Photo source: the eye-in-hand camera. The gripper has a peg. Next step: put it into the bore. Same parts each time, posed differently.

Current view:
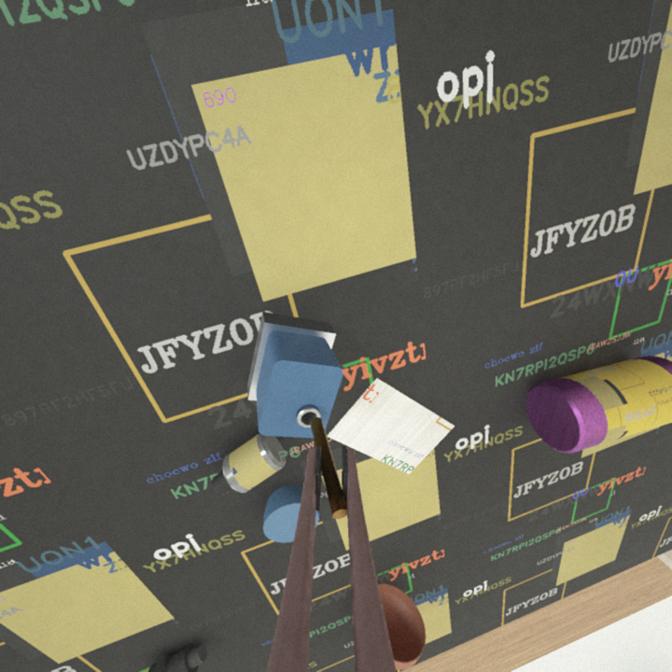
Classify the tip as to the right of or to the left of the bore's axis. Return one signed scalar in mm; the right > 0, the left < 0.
2.6
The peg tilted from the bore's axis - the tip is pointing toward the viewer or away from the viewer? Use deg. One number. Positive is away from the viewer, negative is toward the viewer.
-8

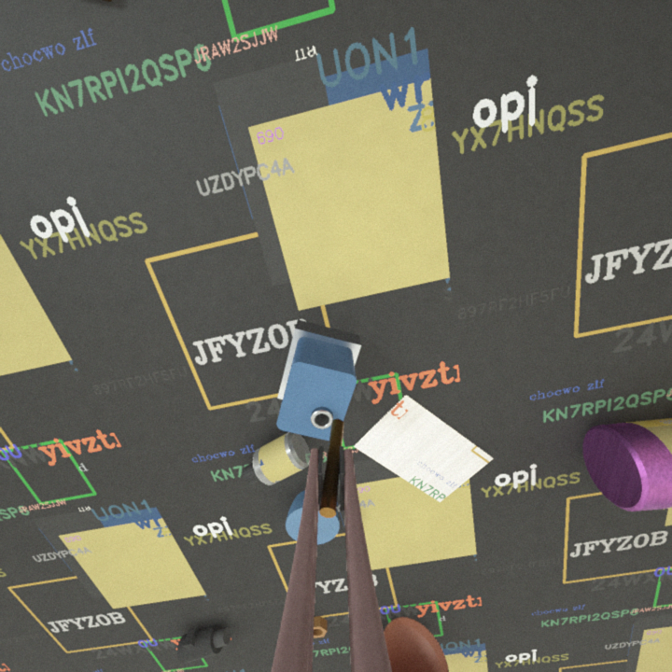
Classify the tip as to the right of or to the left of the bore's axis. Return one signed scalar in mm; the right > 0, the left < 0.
7.5
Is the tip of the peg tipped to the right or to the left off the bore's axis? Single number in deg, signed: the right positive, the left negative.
6
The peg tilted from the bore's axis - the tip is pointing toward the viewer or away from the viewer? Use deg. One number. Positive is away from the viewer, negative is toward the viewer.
-7

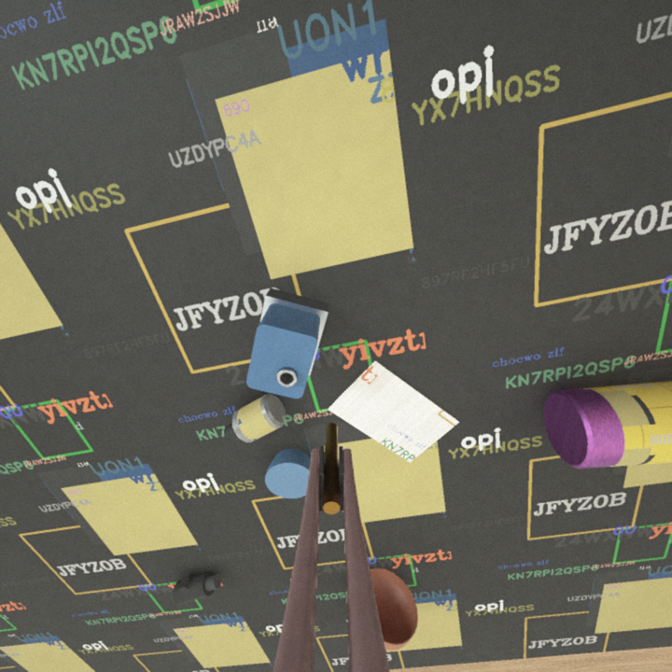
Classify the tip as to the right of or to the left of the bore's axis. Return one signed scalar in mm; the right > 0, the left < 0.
25.4
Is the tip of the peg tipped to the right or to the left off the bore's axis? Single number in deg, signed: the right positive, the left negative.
-1
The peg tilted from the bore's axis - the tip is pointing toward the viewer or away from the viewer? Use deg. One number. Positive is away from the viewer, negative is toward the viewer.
3

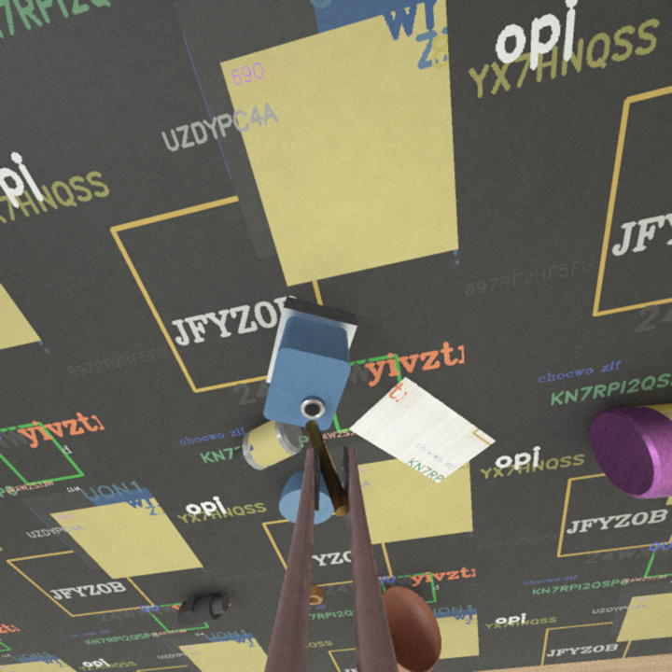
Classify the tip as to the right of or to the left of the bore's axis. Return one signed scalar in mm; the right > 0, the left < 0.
-0.2
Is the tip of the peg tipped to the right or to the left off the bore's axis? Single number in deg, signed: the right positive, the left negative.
-18
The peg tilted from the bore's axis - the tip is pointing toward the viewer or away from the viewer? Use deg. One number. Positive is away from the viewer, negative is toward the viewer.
0

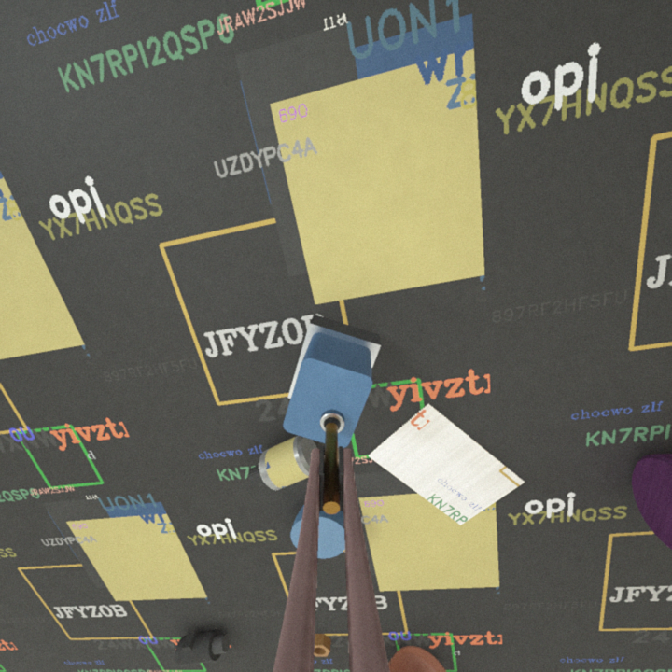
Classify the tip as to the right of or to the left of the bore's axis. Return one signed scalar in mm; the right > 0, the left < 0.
0.0
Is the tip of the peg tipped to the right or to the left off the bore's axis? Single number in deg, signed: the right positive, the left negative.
-5
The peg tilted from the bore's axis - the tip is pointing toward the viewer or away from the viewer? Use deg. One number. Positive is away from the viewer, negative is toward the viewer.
0
